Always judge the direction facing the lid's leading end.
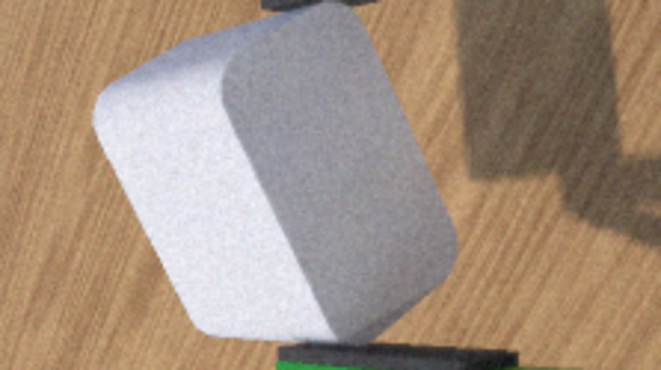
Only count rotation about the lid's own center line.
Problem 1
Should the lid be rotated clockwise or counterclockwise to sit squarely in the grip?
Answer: Counterclockwise
